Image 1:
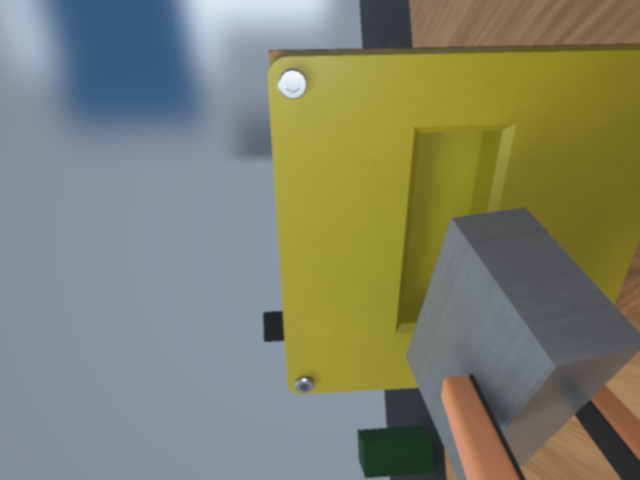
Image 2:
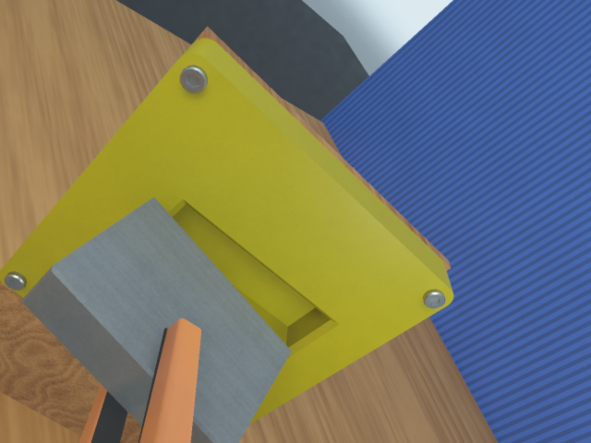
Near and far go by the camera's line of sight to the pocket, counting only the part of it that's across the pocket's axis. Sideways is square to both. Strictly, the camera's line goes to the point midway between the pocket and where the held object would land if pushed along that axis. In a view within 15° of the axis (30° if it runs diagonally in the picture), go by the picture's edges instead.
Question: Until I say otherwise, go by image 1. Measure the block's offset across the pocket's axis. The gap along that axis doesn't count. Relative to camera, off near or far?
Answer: Far
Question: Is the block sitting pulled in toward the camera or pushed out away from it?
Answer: Pushed out away from the camera, 8.7 mm.
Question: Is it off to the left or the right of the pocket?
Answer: left
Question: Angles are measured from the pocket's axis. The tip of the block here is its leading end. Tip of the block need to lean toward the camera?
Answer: No
